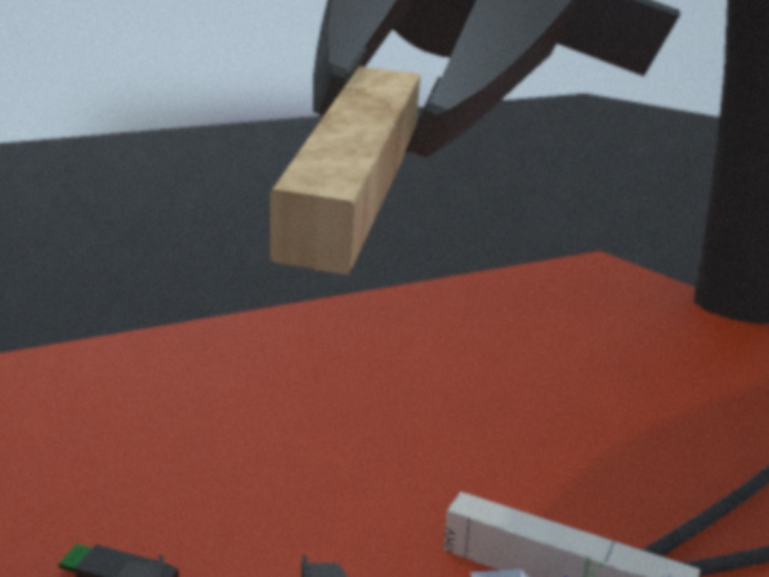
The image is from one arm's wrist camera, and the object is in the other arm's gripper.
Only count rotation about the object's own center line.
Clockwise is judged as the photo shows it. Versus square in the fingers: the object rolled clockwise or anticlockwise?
anticlockwise

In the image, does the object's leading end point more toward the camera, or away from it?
toward
